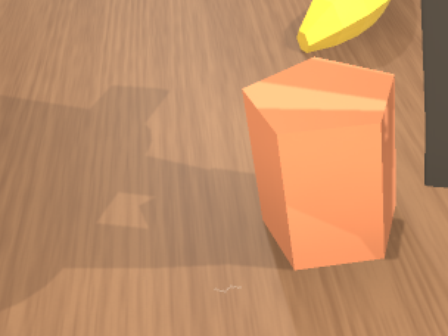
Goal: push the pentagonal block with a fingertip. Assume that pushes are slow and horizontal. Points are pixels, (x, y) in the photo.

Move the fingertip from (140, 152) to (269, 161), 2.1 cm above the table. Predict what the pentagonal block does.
It slides along with almost no turn.
